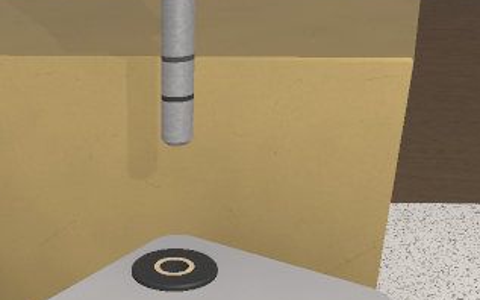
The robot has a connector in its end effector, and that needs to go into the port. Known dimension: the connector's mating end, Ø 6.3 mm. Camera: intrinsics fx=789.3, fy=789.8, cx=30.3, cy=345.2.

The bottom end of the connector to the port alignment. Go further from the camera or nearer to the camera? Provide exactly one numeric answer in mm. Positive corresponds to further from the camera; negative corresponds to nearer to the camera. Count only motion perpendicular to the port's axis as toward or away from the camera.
1.9

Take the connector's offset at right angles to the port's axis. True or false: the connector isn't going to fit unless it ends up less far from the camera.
False

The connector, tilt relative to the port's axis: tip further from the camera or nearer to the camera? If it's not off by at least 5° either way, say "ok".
ok
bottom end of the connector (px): (177, 142)
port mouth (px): (174, 266)
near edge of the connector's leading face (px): (177, 146)
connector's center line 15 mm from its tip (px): (177, 67)
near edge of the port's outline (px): (174, 272)
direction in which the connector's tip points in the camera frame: [0.09, 0.86, 0.51]
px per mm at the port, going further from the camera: 2.0
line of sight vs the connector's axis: 73°
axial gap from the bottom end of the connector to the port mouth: 29.1 mm
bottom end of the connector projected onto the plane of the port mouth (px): (175, 269)
